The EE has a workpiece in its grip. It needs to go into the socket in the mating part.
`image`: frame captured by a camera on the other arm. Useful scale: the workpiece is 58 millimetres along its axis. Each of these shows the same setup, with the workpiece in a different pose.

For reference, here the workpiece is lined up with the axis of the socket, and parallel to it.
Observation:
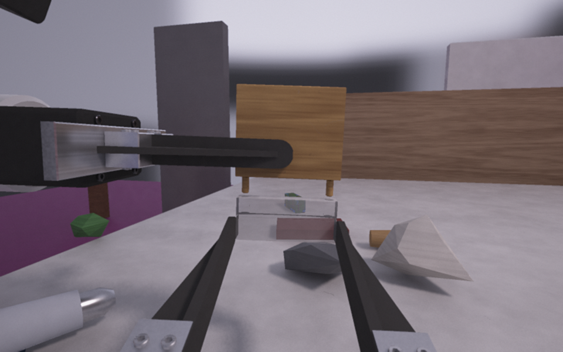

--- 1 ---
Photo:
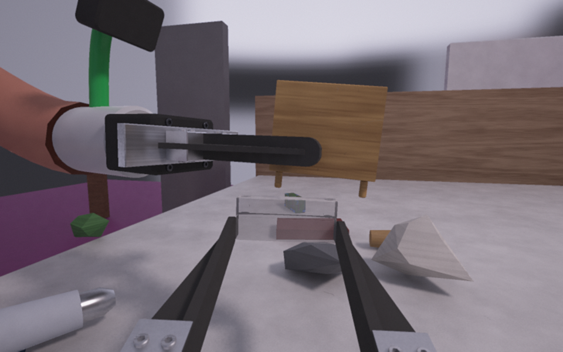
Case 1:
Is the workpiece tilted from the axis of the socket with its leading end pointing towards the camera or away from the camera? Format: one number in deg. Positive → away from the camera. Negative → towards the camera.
-0.4

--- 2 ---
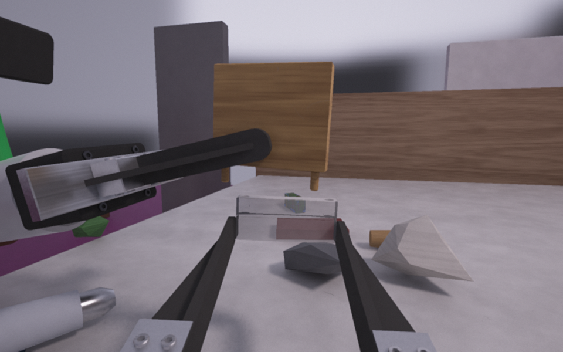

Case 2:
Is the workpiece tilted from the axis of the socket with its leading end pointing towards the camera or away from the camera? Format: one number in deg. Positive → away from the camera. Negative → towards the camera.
+0.9

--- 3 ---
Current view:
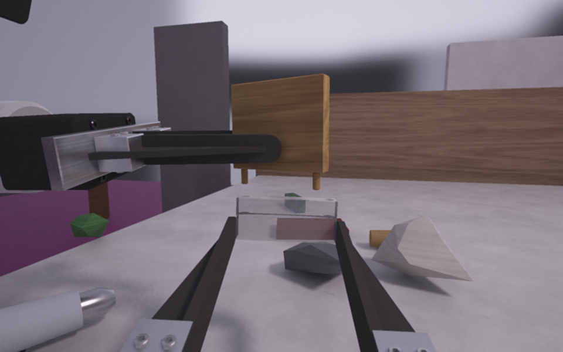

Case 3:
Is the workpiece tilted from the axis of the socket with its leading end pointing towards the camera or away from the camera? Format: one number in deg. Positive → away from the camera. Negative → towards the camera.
0.0

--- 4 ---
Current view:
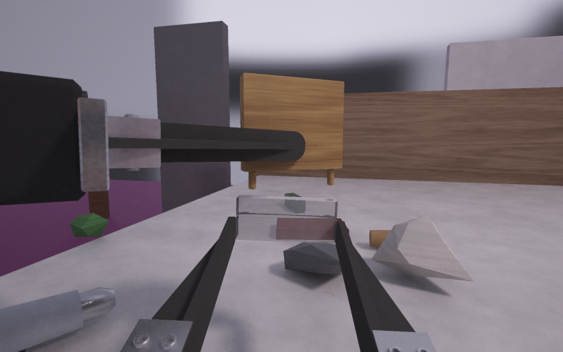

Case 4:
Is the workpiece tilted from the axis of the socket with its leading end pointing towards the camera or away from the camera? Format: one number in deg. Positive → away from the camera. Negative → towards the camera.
-0.9

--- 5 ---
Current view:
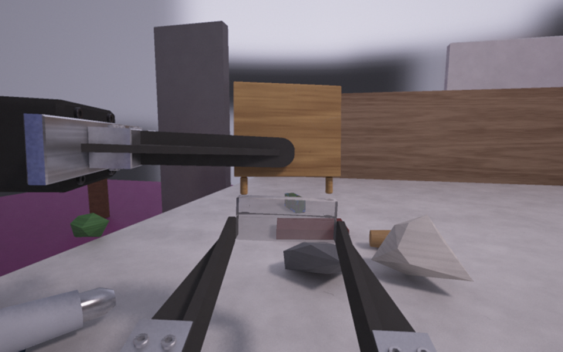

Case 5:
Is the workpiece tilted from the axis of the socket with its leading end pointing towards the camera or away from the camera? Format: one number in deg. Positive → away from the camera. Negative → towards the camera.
-5.2
